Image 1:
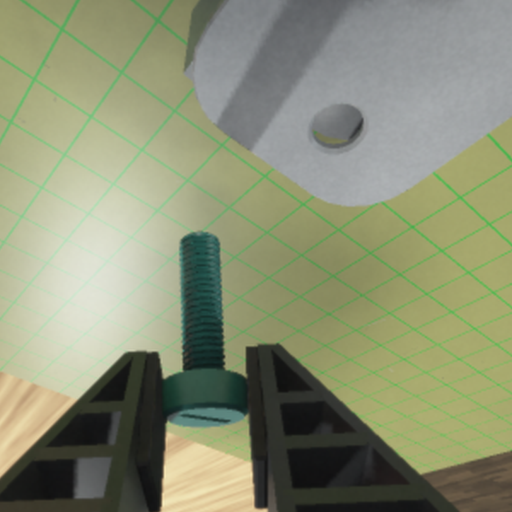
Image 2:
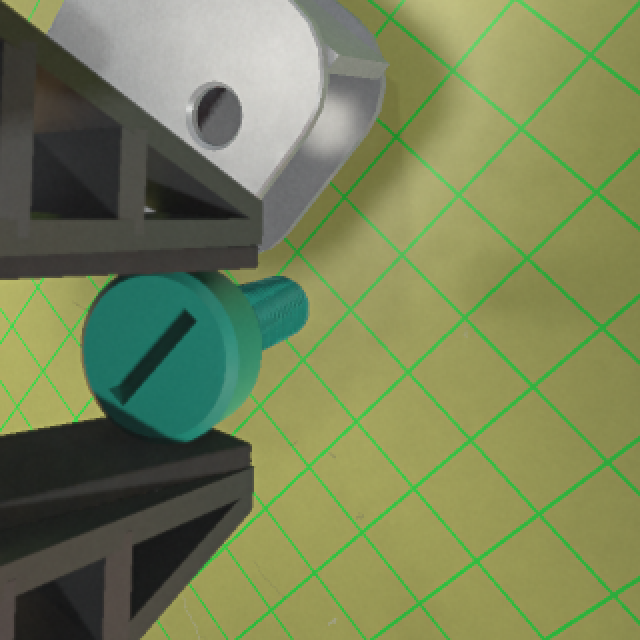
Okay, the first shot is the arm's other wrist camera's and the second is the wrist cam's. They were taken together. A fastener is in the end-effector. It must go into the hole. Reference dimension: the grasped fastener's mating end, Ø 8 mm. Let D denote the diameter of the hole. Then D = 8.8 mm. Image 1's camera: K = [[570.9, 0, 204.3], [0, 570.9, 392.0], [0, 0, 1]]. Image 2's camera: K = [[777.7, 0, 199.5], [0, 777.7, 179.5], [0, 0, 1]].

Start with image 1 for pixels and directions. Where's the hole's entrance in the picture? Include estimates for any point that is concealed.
[337, 129]

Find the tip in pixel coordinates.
[199, 242]

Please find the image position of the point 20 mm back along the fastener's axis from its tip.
[202, 338]

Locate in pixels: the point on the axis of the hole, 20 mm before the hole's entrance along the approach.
[342, 215]

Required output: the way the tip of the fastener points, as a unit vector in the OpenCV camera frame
[-0.03, -0.96, 0.29]

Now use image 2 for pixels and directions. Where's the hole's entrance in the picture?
[213, 116]

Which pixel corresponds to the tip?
[280, 306]

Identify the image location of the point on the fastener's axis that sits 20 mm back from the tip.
[219, 329]

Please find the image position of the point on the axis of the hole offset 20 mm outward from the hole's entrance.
[123, 114]

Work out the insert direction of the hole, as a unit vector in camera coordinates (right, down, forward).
[0.58, -0.06, 0.81]

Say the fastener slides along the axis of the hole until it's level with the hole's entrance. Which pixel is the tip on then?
[316, 292]

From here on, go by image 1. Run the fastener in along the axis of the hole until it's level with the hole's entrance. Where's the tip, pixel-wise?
[203, 204]

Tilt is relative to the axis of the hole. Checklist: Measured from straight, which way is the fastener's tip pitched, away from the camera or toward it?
The tip is pitched 12° toward the camera.

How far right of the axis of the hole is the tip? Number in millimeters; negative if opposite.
-24.4

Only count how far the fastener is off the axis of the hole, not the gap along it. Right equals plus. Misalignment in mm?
-24.4 mm

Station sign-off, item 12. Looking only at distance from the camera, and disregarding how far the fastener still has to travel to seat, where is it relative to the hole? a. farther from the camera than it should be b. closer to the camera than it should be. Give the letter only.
a

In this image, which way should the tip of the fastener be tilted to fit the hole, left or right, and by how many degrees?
Right, 5 degrees

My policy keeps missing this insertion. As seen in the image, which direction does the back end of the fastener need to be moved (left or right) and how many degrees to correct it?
Left, 5 degrees

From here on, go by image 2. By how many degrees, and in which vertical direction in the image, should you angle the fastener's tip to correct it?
3° up

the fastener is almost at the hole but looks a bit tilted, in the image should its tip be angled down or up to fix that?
its tip should be angled up.
